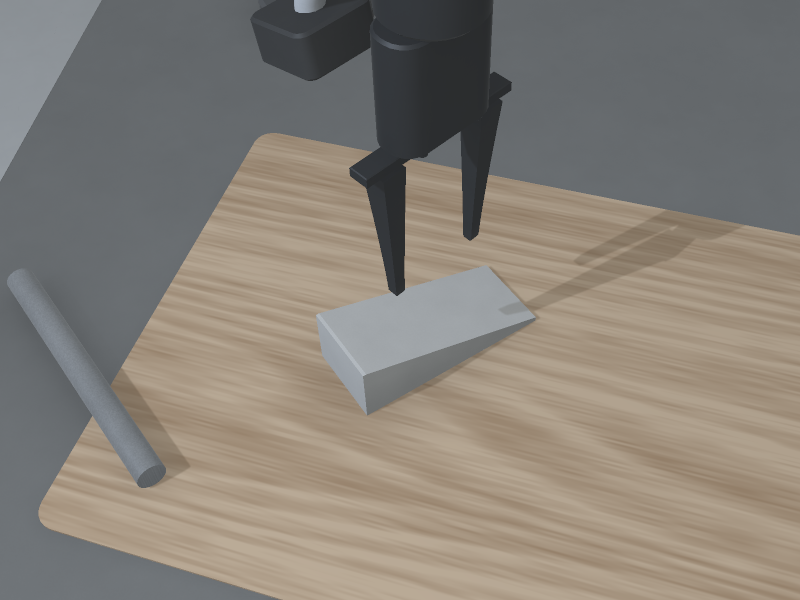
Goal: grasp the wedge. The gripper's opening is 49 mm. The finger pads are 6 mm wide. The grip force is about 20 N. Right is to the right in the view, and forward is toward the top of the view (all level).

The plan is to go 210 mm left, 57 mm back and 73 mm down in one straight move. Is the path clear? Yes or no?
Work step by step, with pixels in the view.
Path of the gripper's tip: [434, 263] to [58, 435]
Height above the table: 67 mm to -7 mm
After 161 mm, a finger hits the steel rod at [120, 414].
Answer: No
